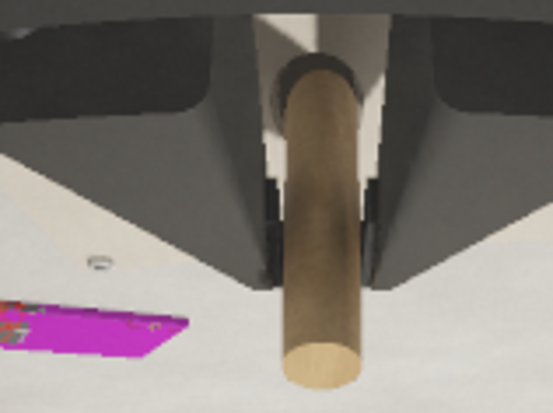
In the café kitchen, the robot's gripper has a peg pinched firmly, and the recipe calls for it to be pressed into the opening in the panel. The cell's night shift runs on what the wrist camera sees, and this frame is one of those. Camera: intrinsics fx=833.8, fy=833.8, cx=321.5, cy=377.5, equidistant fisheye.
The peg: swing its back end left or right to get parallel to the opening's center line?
Right
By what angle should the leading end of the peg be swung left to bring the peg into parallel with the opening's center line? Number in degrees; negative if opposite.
+3
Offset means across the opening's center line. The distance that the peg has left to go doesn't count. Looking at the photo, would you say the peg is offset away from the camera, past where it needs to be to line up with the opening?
Yes
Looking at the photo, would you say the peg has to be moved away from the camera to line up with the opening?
No
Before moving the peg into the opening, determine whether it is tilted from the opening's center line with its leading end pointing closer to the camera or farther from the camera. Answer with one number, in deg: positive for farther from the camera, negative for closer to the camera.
+1
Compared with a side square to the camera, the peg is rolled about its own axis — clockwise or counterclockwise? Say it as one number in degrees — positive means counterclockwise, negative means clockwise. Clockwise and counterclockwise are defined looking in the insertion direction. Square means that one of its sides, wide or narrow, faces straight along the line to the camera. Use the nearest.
0
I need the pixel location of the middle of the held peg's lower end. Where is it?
x=321, y=119
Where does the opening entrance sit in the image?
x=317, y=108
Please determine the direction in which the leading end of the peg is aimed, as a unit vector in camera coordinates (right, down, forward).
[0.00, -0.98, 0.22]
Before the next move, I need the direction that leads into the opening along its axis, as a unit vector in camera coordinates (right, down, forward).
[-0.05, -0.98, 0.20]
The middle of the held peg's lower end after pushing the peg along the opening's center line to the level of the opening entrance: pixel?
x=321, y=116
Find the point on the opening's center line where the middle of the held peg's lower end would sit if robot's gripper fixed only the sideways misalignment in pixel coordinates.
x=317, y=112
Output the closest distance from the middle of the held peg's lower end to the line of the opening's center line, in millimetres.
2.2 mm
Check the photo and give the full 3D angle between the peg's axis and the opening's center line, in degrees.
3°
